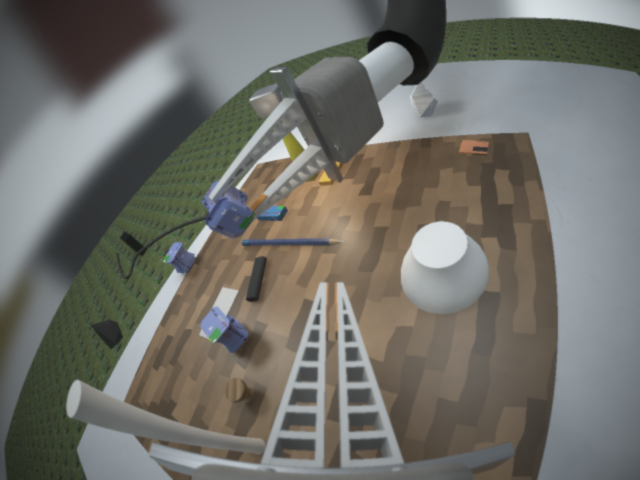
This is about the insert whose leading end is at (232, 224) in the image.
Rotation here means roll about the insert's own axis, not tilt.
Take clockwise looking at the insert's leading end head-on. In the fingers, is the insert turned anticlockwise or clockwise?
anticlockwise
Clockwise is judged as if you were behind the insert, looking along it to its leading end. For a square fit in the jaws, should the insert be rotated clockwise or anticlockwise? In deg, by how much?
anticlockwise, 19 degrees
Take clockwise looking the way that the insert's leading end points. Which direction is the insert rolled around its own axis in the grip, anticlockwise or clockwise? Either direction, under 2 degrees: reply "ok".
clockwise
